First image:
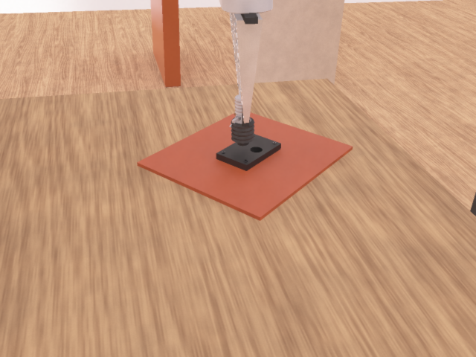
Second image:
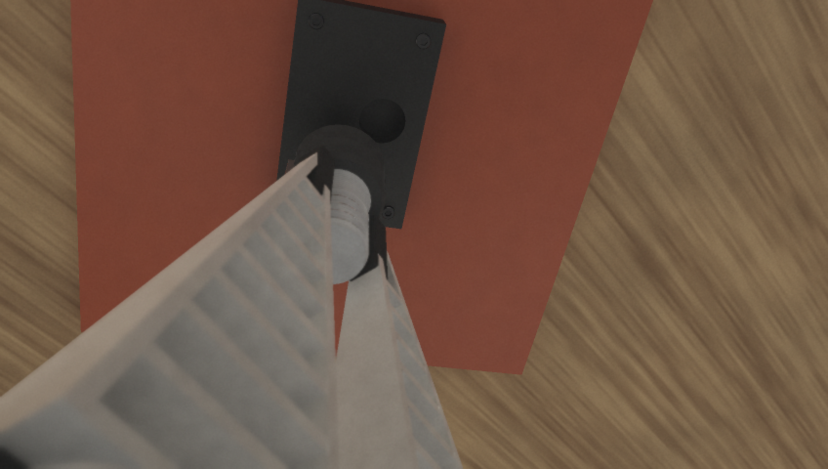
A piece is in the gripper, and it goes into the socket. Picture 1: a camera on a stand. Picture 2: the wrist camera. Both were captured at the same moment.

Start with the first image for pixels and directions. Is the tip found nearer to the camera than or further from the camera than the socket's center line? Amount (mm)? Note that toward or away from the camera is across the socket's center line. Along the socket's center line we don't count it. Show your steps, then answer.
The first image: tip at (242, 143), socket at (256, 149)
The second image: tip at (340, 158), socket at (382, 121)
Let g be the gap along the axis, d the offset away from the first image's camera, and s the offset to the right in the first image
s ≈ -14.8 mm
In the first image it looks 6.1 mm out along the axis: 0.89 g + 0.46 d + 0.01 s = 6.1
In the second image it looks 8.5 mm out along the axis: 0.33 g - 0.91 d - 0.26 s = 8.5
Solving: g = 8.1 mm, d = -2.2 mm
Answer: 2.2 mm nearer

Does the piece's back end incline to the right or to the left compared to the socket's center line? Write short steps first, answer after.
Tip at (242, 143)
10 mm back along its center line: (242, 134)
If it were straight, that would be at (243, 134)
The difference has a component of 0.4 px to the left
At about 0.94 px/mm, that's 0.4 / 0.94 = 0.4 mm
Its back end leans asin(0.4 / 10) = 2° that way, so its tip points to the right
Answer: left
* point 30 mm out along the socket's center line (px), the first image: (257, 124)
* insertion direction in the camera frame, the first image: [-0.03, 0.86, 0.51]
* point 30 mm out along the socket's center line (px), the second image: (388, 160)
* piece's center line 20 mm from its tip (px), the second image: (337, 188)
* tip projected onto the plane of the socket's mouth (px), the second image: (340, 148)
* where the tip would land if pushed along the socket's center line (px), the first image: (242, 150)
